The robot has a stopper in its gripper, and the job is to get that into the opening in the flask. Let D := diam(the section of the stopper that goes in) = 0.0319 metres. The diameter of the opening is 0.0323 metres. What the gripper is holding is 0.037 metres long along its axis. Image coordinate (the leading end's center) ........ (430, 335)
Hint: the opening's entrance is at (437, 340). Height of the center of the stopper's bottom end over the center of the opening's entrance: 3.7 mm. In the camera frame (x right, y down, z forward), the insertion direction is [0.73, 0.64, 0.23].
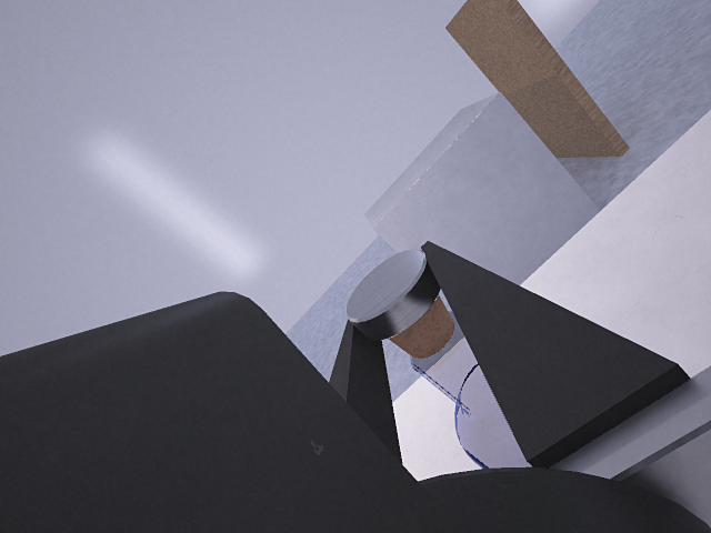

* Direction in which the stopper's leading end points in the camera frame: [0.64, 0.71, 0.30]
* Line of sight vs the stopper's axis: 56 degrees
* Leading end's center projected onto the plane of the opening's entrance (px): (435, 340)
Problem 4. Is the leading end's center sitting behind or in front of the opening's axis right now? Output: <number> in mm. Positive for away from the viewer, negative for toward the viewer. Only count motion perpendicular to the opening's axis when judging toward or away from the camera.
0.8
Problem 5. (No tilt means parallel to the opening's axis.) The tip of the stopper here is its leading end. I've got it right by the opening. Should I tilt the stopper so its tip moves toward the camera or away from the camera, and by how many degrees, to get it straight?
Tip toward the camera, 4°
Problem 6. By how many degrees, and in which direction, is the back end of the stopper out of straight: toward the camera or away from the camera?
4°, toward the camera
